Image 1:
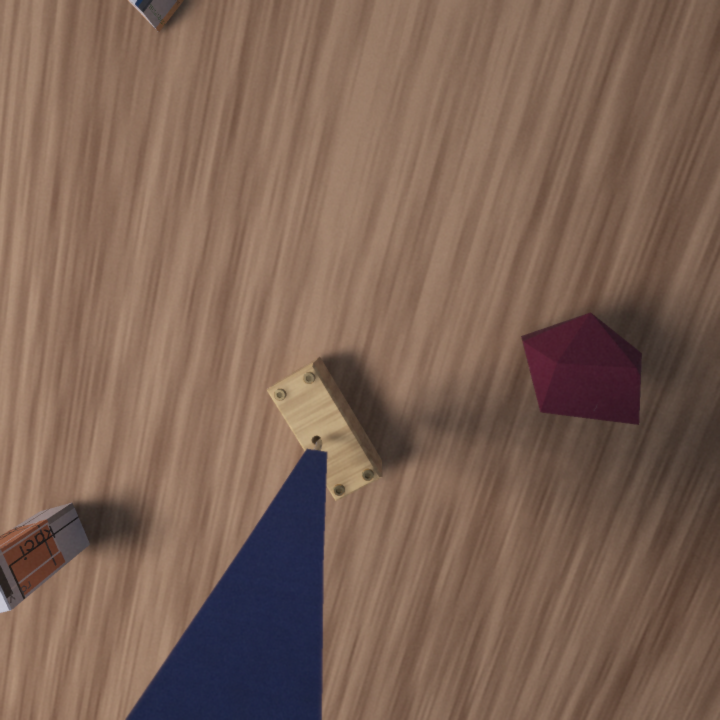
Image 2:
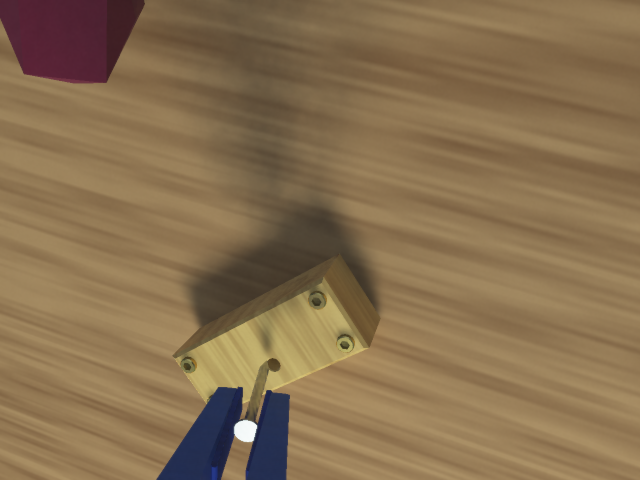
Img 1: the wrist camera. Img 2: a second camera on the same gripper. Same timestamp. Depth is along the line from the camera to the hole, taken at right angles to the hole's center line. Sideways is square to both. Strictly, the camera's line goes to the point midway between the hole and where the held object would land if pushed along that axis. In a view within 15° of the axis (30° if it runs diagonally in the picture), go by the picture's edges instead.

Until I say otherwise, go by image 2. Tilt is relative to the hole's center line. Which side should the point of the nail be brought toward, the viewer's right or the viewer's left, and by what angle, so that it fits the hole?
The viewer's right, 10°
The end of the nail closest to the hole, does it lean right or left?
It leans left.
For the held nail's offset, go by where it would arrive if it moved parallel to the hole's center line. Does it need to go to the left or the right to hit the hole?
right
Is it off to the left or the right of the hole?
left
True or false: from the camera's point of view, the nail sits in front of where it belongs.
True
